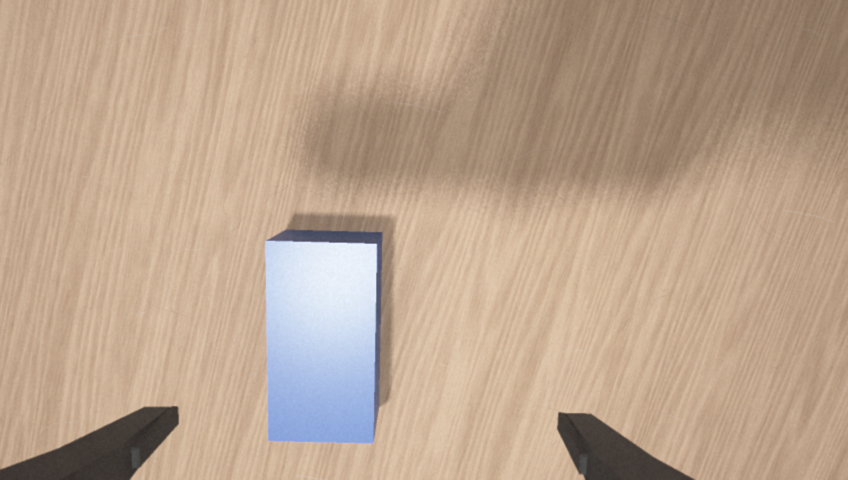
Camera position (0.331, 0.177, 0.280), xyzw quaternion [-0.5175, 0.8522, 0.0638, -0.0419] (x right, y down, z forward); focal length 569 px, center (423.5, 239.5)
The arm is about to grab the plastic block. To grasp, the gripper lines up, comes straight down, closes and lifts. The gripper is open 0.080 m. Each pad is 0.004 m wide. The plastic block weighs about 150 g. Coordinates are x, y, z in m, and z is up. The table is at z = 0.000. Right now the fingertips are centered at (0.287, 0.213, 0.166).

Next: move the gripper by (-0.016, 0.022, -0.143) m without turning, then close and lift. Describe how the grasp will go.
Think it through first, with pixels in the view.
Open fingertips: (285, 322) and (457, 325)
Their height above the table: 0.023 m
Way in: a finger hits the plastic block at (278, 328).
Answer: A finger hits the plastic block on the way in.
